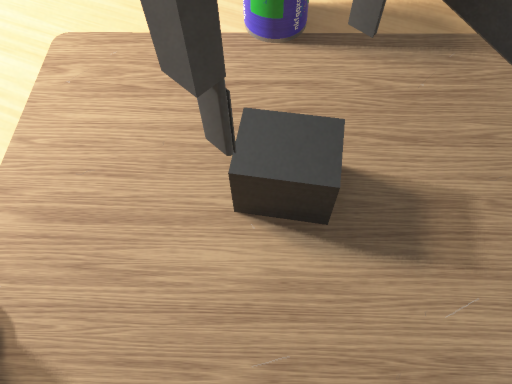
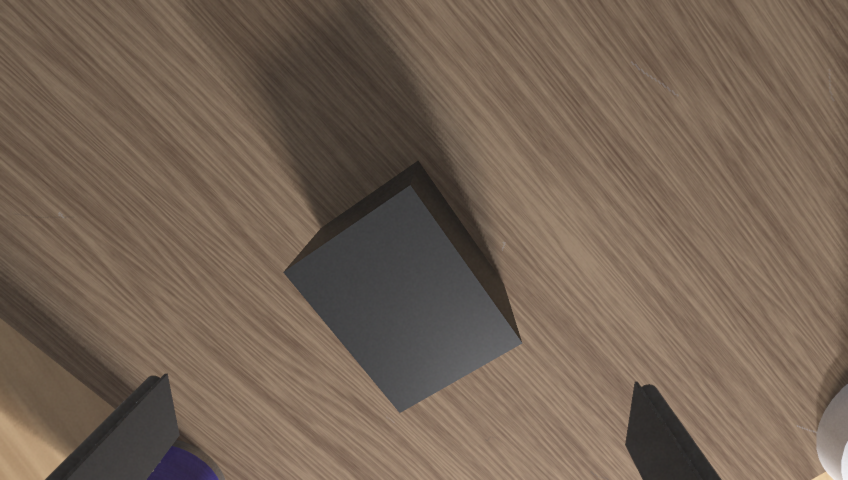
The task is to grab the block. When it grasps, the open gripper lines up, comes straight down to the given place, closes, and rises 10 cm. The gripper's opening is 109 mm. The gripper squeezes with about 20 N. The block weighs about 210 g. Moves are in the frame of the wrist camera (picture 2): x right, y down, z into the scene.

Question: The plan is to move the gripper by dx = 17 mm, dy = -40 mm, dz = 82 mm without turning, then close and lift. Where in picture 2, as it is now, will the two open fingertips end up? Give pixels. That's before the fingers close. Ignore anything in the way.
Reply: (318, 239) and (584, 241)

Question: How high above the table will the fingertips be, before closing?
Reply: 30 mm

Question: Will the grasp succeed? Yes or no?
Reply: No

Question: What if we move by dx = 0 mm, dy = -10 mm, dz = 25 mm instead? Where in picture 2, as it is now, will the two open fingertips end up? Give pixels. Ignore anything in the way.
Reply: (217, 342) and (592, 347)

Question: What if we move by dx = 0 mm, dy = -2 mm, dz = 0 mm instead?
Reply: (174, 395) and (629, 403)

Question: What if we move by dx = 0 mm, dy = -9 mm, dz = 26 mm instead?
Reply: (219, 343) and (590, 349)

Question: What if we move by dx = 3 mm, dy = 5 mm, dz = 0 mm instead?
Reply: (184, 425) and (640, 435)

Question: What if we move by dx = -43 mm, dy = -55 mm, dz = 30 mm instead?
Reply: (84, 192) and (442, 193)
